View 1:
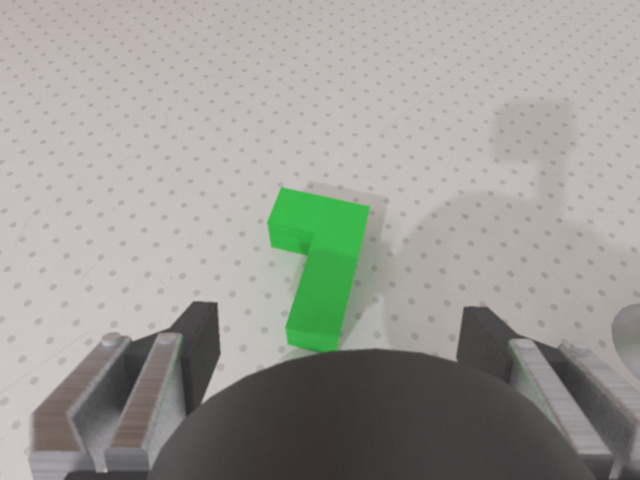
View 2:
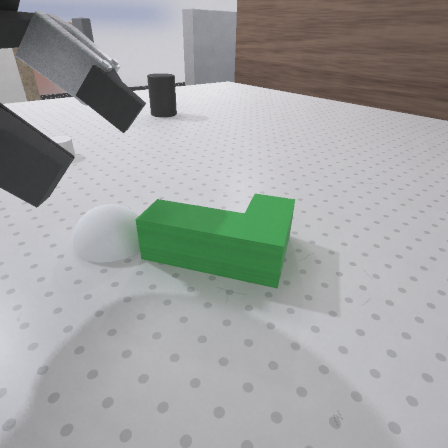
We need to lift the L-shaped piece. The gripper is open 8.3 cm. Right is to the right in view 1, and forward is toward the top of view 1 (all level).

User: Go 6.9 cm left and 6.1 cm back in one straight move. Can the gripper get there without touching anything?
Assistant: Yes.
